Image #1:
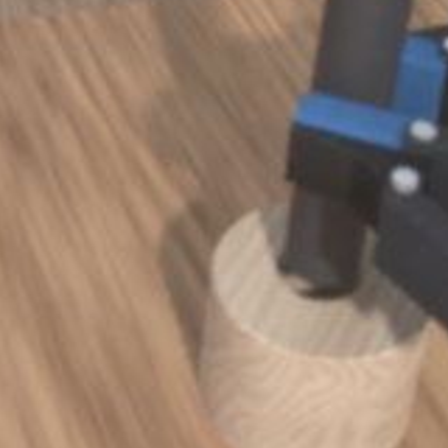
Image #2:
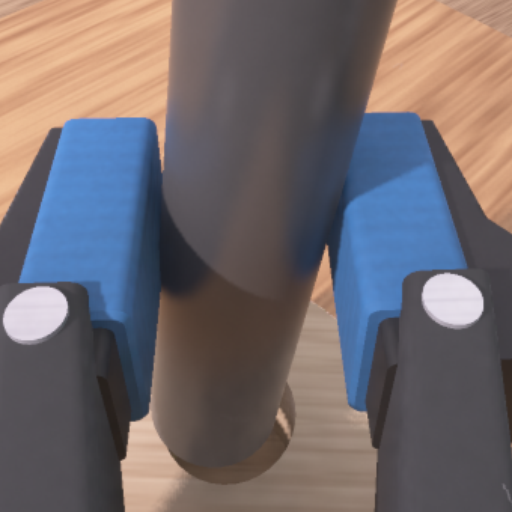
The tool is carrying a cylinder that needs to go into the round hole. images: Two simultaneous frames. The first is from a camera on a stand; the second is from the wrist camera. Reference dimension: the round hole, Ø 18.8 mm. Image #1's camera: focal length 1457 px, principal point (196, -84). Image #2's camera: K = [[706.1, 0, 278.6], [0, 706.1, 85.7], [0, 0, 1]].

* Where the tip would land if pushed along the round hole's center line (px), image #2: (215, 416)
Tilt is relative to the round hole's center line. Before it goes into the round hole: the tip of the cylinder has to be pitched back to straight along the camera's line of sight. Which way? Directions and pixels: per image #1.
Away from the lens
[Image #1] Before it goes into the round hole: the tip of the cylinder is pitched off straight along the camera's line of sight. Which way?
Toward the lens
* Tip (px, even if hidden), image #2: (214, 403)
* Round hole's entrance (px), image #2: (228, 412)
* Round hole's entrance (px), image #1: (318, 269)
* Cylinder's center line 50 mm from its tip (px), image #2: (258, 141)
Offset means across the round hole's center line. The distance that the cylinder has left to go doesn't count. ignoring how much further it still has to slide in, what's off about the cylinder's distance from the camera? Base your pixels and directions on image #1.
it's too close
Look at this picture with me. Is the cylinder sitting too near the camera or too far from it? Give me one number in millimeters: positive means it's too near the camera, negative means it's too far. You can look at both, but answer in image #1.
+2 mm
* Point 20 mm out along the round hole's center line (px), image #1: (330, 198)
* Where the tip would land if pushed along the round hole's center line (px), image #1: (318, 275)
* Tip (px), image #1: (320, 263)
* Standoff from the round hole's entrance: 4 mm
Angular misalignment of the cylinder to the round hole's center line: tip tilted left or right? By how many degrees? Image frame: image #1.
Left, 1 degree
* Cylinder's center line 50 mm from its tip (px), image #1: (358, 57)
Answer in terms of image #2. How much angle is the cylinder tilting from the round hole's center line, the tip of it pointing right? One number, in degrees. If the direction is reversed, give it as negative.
-7
